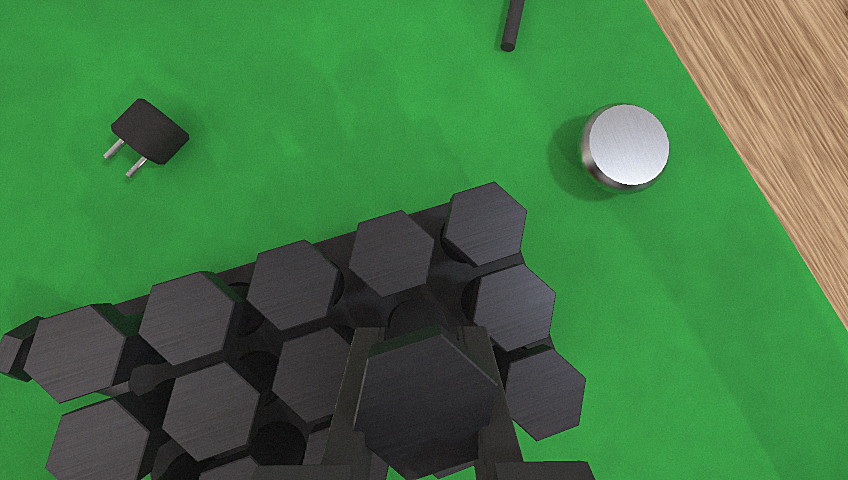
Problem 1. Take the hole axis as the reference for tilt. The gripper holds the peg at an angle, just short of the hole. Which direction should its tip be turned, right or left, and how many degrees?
Left, 2 degrees

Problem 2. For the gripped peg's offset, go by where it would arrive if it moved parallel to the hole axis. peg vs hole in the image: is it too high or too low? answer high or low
high

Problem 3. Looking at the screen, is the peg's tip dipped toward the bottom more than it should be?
No

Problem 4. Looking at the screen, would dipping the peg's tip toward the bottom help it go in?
Yes
